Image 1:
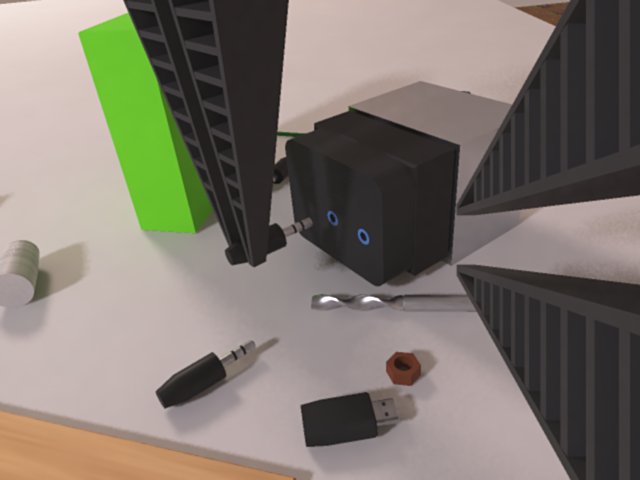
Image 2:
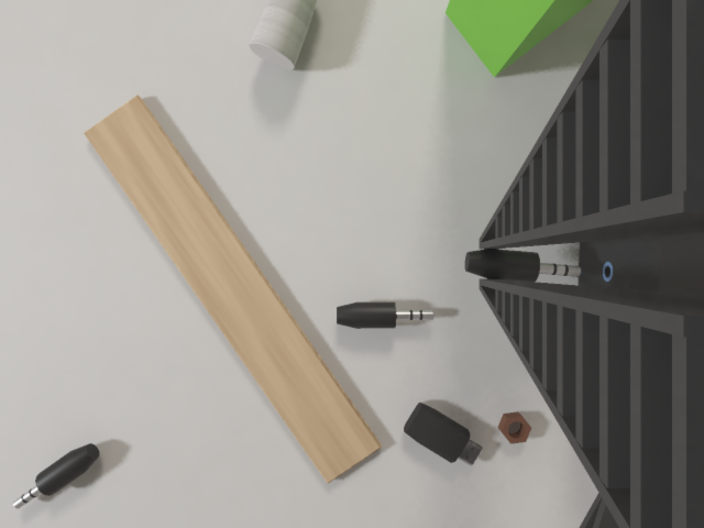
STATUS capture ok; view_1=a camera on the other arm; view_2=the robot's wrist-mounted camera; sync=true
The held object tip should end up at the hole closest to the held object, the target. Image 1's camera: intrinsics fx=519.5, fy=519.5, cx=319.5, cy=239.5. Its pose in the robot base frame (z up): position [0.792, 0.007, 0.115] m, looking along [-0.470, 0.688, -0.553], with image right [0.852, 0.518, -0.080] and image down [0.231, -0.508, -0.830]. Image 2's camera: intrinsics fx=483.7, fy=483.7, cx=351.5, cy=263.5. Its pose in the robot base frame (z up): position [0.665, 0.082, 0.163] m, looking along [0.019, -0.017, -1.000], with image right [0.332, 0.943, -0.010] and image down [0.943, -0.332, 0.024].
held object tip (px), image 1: x=311, y=221
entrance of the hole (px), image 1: x=332, y=218
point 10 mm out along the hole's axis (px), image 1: x=312, y=227
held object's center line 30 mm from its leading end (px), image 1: x=241, y=251
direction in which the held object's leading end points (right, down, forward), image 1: [0.82, -0.38, 0.42]
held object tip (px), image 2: x=579, y=271
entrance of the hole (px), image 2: x=607, y=271
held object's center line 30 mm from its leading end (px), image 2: x=483, y=263
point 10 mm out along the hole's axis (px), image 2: x=576, y=270
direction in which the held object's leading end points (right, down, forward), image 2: [1.00, 0.09, -0.02]
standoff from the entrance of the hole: 10 mm
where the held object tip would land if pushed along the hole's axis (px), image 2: x=613, y=272
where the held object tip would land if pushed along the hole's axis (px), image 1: x=332, y=211
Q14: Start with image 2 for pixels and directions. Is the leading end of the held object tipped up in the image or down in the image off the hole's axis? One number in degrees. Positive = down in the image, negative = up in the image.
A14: 3
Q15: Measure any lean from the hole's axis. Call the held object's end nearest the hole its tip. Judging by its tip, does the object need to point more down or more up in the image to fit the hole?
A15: up
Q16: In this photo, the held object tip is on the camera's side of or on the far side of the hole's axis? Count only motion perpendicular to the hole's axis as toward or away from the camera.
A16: camera's side
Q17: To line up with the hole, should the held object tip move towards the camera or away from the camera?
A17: away
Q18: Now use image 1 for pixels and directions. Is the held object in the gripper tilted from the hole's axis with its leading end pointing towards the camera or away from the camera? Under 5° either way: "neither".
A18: neither
